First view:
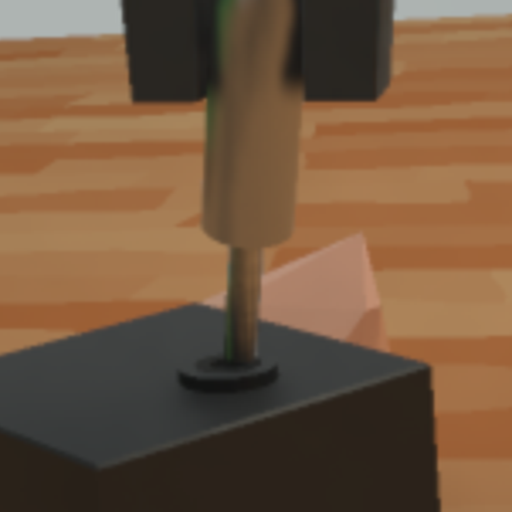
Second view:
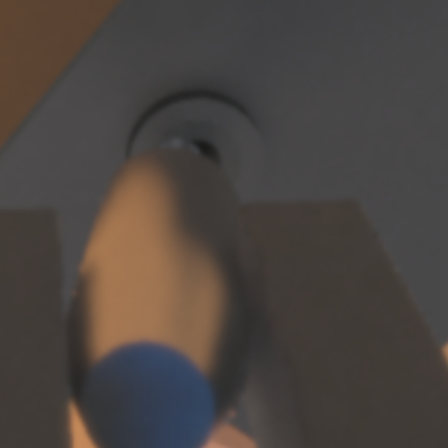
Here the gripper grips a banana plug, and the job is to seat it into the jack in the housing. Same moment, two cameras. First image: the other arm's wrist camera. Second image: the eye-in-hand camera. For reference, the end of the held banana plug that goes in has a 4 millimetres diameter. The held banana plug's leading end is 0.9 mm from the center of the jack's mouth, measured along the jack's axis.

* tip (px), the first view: [240, 358]
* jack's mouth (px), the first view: [227, 363]
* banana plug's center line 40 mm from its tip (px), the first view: [257, 51]
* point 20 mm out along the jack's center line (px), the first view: [214, 200]
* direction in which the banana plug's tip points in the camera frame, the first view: [0.00, 0.90, 0.45]
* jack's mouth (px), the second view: [196, 162]
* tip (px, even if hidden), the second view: [178, 160]
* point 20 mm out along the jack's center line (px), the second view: [239, 292]
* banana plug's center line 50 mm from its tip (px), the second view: [150, 385]
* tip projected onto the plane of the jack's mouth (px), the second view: [177, 155]
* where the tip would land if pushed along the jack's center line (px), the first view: [240, 365]
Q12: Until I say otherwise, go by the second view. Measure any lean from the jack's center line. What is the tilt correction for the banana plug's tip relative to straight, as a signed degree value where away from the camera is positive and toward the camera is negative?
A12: -16.6°
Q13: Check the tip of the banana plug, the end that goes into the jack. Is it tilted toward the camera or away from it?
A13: Away from it
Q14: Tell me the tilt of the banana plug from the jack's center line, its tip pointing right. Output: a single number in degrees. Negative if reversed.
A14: 5.6
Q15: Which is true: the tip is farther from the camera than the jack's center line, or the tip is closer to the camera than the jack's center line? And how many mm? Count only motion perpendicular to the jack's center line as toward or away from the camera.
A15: closer, 1 mm
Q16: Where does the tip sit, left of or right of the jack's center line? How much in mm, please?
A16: left, 1 mm
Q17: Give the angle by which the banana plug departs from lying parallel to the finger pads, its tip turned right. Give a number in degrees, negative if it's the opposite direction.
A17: 7.8
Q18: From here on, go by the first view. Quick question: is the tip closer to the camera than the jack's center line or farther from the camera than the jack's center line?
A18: closer
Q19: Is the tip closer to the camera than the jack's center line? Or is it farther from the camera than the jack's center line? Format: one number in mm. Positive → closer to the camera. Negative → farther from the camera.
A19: 1
